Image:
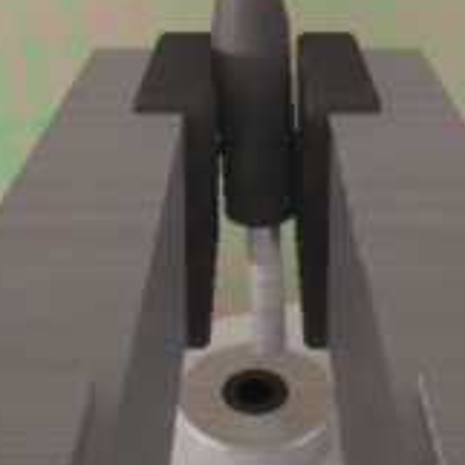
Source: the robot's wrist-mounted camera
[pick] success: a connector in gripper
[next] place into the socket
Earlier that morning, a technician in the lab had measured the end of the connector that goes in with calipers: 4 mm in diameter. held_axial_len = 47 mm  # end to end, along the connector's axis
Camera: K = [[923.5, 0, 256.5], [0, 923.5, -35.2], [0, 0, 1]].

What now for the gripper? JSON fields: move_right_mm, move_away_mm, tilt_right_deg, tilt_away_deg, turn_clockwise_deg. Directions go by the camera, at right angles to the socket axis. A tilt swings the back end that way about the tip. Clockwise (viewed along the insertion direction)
{"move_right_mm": -1.7, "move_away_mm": -3.0, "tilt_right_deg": 3, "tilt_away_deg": 0, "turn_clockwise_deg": 0}
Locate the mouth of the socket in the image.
[255, 391]
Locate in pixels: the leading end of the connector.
[270, 349]
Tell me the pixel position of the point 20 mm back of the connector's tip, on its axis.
[260, 192]
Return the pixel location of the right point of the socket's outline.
[274, 391]
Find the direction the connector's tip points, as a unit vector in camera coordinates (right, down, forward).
[0.06, 0.97, 0.24]
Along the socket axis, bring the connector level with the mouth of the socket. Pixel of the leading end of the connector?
[270, 373]
